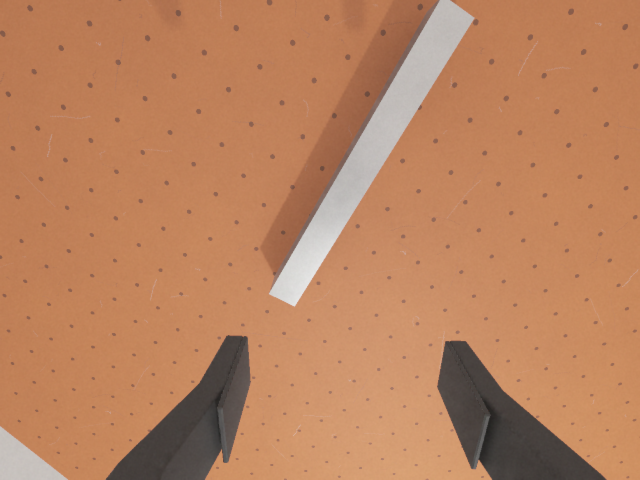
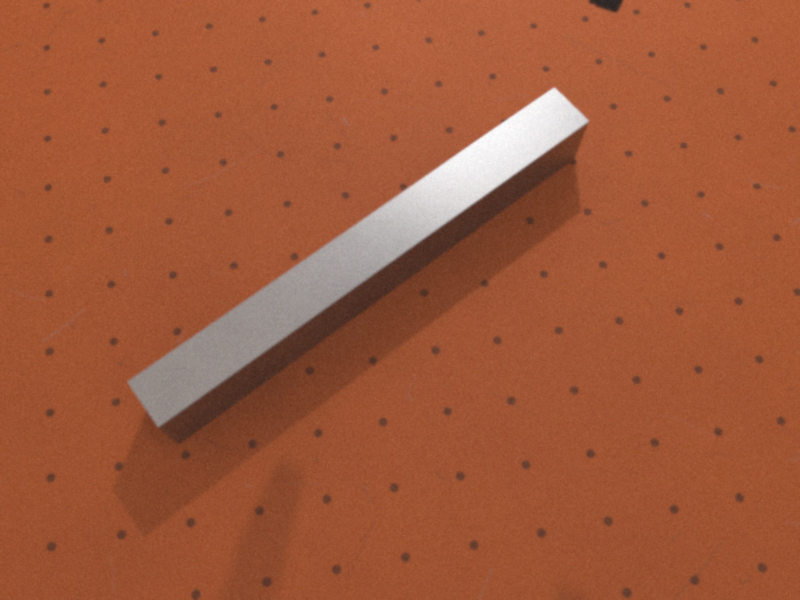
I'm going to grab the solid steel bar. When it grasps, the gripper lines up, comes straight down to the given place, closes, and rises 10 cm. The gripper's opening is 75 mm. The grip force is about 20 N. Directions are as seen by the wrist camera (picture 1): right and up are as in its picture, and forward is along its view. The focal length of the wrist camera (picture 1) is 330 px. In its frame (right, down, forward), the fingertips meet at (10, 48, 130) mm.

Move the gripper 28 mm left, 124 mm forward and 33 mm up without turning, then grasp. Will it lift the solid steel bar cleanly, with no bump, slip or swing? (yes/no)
no

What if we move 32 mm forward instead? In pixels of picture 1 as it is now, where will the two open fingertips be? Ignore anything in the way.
(263, 335) and (416, 339)

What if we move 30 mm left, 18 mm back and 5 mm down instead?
(148, 393) and (369, 398)

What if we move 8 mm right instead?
(270, 359) and (461, 364)

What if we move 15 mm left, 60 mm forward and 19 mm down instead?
(246, 354) and (376, 357)
